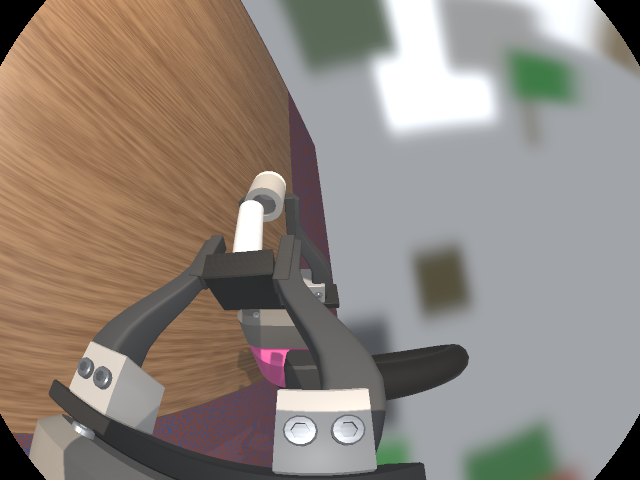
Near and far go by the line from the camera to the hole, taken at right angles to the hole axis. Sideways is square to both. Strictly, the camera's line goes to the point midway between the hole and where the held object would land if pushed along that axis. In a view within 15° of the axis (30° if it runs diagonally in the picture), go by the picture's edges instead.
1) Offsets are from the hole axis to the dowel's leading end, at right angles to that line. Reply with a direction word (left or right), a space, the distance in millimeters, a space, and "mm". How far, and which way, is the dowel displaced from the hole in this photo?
left 5.1 mm
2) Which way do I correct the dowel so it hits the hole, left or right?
right
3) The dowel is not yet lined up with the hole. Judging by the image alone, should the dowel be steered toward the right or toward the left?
Toward the right
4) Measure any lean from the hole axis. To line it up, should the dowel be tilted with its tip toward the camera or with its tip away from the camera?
Tilt it 5.4° with its tip away from the camera.
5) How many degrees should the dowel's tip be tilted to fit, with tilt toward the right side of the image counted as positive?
8.6°
